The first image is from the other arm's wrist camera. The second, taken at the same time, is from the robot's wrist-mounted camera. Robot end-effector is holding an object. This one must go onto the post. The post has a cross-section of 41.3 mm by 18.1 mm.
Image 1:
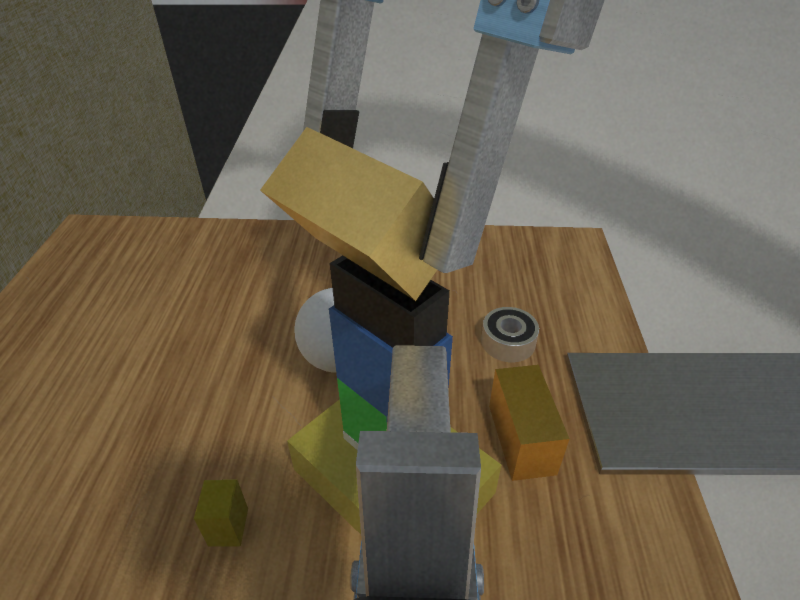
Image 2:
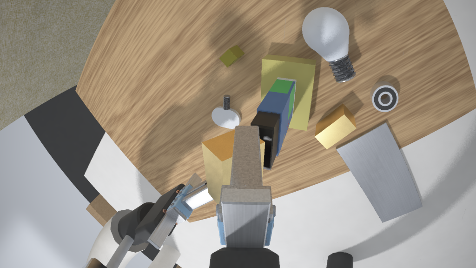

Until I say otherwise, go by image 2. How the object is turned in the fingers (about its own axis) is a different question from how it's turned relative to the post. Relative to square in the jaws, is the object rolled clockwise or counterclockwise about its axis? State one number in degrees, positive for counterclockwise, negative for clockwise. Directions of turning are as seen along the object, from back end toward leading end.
0
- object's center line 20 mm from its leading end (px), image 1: (356, 208)

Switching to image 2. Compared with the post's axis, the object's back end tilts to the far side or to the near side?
far side
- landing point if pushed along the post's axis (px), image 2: (259, 148)
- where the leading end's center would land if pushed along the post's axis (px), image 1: (384, 278)
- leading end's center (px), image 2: (252, 161)
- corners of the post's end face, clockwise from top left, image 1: (329, 263), (365, 241), (449, 290), (414, 317)
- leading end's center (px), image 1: (383, 238)
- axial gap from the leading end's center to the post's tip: 17 mm
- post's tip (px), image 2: (261, 148)
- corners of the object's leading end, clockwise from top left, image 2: (242, 126), (265, 141), (261, 193), (242, 176)

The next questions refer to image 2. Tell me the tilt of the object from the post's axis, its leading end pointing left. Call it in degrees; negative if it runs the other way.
-32
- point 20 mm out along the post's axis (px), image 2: (253, 163)
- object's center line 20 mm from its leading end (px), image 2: (229, 172)
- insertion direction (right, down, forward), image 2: [0.35, -0.51, 0.79]

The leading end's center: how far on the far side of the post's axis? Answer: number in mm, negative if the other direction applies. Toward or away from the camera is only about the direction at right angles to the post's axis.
+1
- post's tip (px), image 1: (387, 276)

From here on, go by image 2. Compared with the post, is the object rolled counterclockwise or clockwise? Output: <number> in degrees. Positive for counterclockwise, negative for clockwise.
0
